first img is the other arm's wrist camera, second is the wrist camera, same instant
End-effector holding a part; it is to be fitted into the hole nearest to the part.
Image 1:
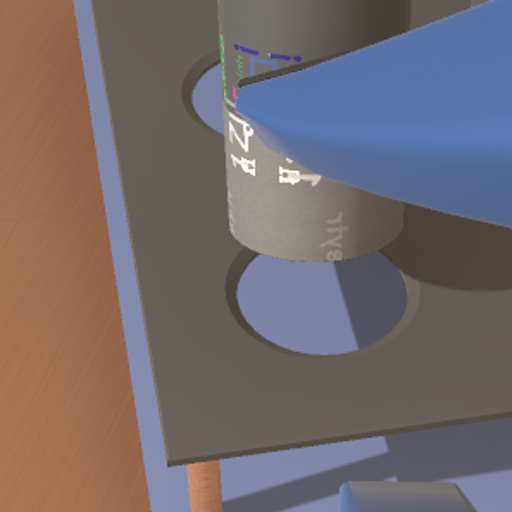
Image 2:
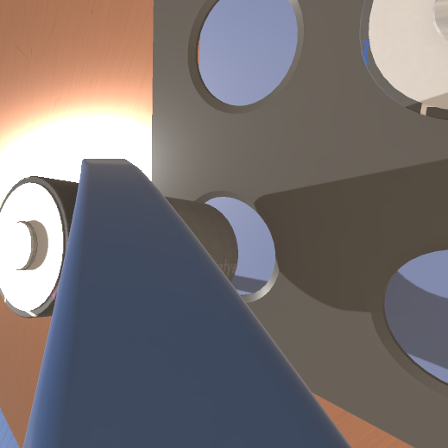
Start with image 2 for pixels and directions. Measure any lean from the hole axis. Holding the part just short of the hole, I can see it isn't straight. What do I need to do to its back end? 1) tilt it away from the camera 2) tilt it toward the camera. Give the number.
1
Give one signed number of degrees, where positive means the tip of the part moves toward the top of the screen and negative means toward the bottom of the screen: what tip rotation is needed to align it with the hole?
13
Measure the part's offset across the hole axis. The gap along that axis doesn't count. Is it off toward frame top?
Yes
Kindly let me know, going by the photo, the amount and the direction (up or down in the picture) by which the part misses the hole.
Up, 2 mm
